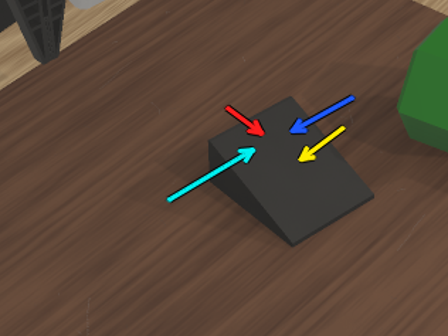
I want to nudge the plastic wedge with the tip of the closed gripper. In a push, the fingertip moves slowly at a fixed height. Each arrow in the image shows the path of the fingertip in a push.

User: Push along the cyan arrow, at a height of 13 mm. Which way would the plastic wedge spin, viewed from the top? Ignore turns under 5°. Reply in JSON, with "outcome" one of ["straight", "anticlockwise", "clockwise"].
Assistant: {"outcome": "clockwise"}
